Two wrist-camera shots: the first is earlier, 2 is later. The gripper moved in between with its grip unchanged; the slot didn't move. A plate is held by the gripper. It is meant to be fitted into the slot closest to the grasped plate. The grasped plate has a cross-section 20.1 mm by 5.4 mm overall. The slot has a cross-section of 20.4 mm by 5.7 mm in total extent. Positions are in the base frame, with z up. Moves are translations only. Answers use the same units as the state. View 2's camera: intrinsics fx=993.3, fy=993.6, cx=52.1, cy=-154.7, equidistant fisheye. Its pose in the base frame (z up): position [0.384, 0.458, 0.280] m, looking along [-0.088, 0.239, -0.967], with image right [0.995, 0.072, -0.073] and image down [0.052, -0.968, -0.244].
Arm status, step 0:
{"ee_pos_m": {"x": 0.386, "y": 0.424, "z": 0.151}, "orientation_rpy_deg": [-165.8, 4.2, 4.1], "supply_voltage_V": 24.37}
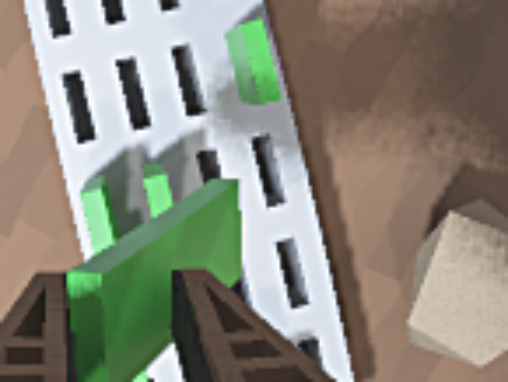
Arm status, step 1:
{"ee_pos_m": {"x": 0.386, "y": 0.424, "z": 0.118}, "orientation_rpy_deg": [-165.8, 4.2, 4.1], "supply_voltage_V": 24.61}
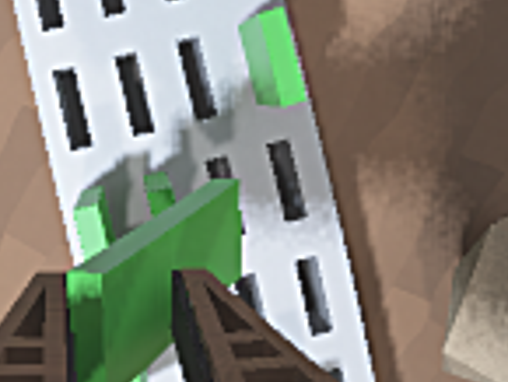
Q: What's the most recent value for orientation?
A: [-165.8, 4.2, 4.1]
